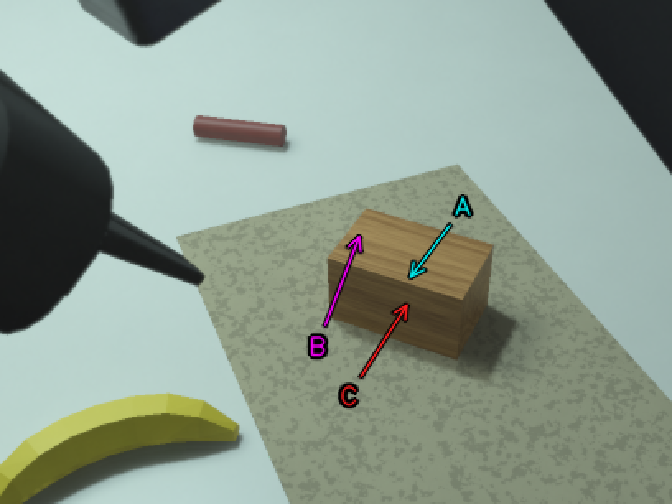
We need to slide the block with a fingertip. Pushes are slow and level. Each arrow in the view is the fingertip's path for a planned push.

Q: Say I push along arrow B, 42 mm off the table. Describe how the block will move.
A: It slides, and turns clockwise by about 35° (seen from above).
